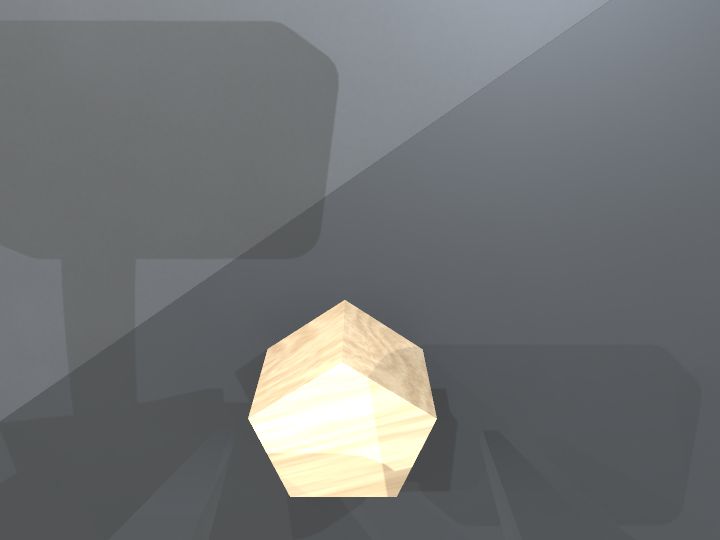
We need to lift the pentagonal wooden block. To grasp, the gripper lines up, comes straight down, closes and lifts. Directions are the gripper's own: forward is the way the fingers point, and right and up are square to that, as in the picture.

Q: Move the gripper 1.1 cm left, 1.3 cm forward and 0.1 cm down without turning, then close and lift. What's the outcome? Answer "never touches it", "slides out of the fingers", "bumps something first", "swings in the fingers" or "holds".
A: holds
